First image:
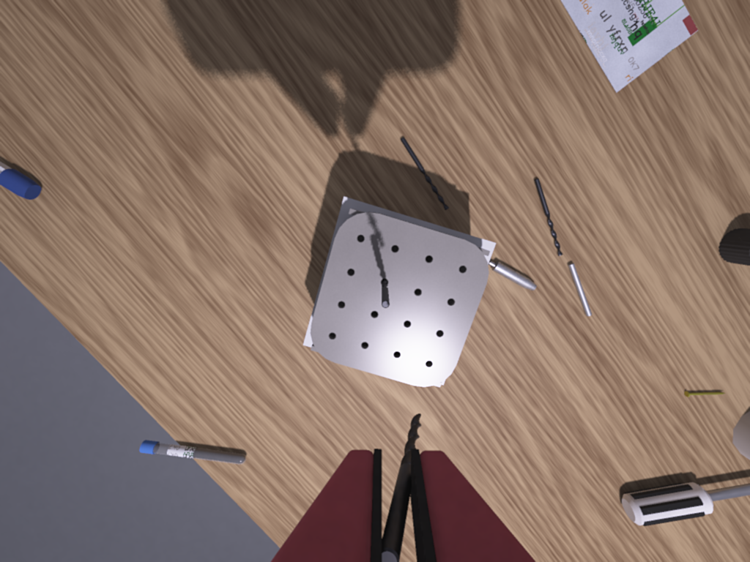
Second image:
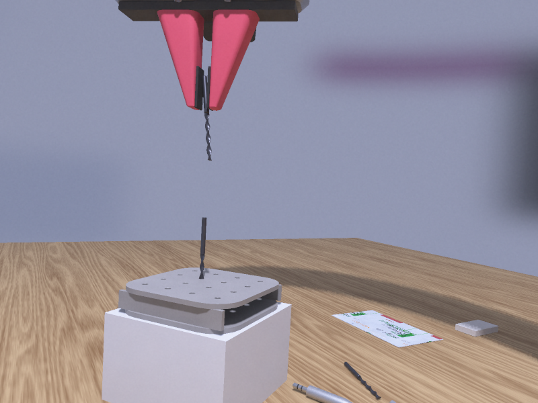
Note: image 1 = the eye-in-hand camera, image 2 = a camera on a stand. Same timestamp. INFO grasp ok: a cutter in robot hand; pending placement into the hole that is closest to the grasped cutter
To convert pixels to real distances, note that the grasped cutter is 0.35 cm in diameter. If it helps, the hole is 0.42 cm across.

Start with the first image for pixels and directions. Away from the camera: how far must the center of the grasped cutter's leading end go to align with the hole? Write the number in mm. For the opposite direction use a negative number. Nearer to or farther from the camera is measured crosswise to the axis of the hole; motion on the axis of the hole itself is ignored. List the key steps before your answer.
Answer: The first image: leading end at [417, 417], hole at [407, 324]
The second image: leading end at [209, 160], hole at [208, 287]
Let g be the gap along the axis, d the offset away from the first image's camera, and s the offset to the right in the first image
s ≈ -3.5 mm
In the first image it looks 30.8 mm out along the axis: 0.33 g + 0.94 d + 0.02 s = 30.8
In the second image it looks 85.5 mm out along the axis: 0.97 g - 0.24 d - 0.02 s = 85.5
Solving: g = 88.5 mm, d = 1.8 mm
Final answer: -1.8
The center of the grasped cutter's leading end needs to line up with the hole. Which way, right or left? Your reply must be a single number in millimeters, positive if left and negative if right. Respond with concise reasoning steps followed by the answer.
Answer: Leading end at [417, 417], hole at [407, 324]
Gap along the axis ≈ 88.4 mm
Pushed straight in, it lands at [402, 328]
Its miss has a component of 6.1 px left
Scale that way ≈ 1.72 px/mm
Offset = 6.1 / 1.72 = 3.5 mm
Final answer: -3.5
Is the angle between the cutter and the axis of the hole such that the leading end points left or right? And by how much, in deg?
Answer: Right, 7 deg
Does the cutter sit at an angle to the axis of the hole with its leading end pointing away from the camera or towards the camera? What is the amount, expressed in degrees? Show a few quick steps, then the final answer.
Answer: If it were straight, the cutter would be seen about 34° from end-on
It's seen about 20° from end-on
Its rear end leans 34 - 20 = 14° towards the camera, so its leading end points away from the camera
Final answer: Away, 14 deg
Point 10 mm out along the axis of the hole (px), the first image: [408, 329]
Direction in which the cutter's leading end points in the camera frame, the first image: [0.19, 0.03, 0.98]
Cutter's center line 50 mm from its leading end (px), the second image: [205, 91]
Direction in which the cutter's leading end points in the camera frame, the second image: [0.09, 0.98, -0.19]
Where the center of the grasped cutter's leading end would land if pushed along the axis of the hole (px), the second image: [203, 287]
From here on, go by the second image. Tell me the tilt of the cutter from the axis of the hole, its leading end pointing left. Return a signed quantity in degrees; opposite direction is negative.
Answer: -6
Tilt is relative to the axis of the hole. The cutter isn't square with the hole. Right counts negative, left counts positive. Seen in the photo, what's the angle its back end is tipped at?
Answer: 6°
